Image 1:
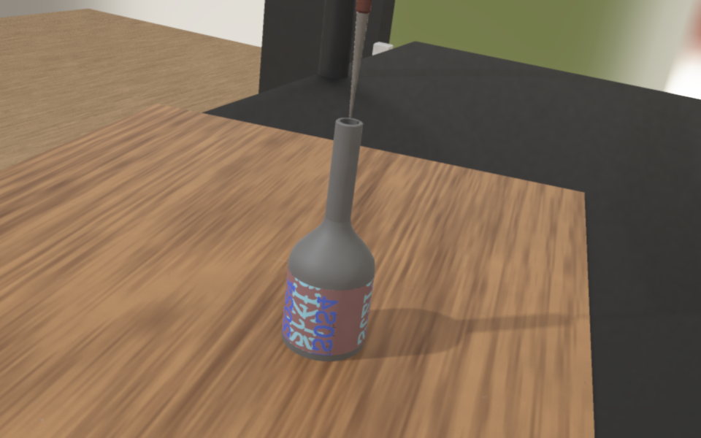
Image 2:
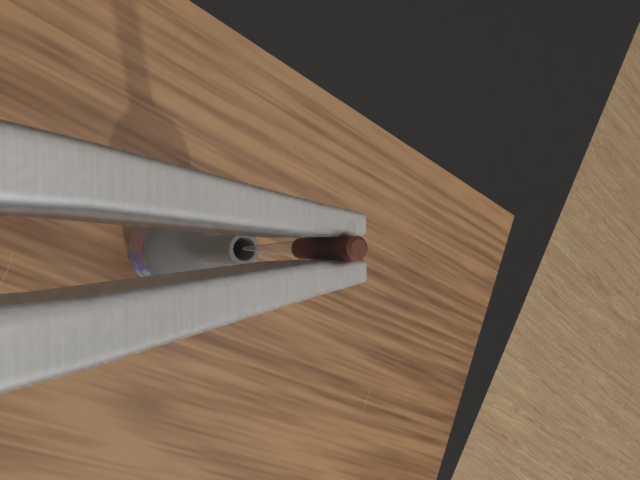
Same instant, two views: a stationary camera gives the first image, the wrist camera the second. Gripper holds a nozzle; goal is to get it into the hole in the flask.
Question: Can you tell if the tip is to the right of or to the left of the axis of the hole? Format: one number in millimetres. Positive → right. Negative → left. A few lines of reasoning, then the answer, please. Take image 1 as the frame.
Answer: Tip at (350, 118), hole at (349, 121)
Gap along the axis ≈ 1.3 mm
Pushed straight in, it lands at (349, 121)
Its miss has a component of 0.1 px right
Scale that way ≈ 2.07 px/mm
Offset = 0.1 / 2.07 = 0.0 mm
=> 0.0
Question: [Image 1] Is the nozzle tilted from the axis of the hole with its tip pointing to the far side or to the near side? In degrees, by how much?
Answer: near side, 1°
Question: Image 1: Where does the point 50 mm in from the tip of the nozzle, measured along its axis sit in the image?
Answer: (363, 12)
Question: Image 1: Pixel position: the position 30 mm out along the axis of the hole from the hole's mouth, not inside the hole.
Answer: (357, 59)
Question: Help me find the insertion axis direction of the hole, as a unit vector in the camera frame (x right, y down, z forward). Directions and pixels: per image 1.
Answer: [-0.12, 0.90, 0.41]
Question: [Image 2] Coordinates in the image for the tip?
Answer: (243, 248)
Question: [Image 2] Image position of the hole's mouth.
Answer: (244, 249)
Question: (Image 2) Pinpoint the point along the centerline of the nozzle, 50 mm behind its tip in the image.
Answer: (299, 248)
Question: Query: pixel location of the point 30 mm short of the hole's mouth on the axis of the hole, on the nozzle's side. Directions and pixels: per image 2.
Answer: (276, 249)
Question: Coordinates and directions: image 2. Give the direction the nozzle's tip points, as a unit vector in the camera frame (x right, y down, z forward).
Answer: [-0.48, 0.01, 0.87]
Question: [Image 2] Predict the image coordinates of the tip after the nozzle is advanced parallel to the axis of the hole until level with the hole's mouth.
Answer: (242, 248)
